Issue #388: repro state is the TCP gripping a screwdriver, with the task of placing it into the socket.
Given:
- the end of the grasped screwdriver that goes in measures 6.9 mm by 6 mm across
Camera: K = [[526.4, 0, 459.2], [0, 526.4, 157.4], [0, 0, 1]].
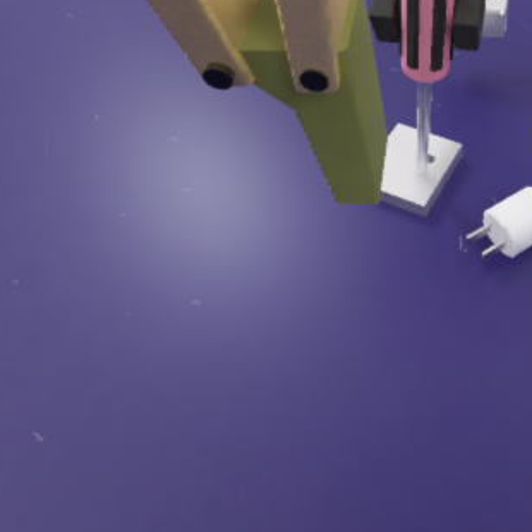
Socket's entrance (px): (429, 159)
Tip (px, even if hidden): (421, 169)
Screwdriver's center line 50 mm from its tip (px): (424, 110)
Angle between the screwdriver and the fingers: 71.5°
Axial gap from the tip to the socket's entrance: 2.2 mm
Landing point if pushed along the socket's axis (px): (421, 171)
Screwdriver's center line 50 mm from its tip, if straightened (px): (418, 105)
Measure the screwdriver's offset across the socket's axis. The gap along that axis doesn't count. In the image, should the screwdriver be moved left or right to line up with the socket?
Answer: Right
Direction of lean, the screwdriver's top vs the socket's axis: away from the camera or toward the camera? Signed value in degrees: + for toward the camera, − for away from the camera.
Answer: 4.0
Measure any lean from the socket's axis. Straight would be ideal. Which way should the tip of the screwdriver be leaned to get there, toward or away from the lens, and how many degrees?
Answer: Toward the lens, 4.0°
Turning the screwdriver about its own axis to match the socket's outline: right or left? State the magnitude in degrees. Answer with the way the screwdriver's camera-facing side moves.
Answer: Unclear from this view: probably between 22.0° left and 27.0° right. I'd look again from closer, or from another side.
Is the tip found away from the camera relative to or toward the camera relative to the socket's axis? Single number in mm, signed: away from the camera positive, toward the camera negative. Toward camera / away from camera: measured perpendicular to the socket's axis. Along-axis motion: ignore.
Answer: -9.8
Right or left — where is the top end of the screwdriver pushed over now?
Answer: It is pushed over to the right.
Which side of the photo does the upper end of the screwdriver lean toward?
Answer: The right.
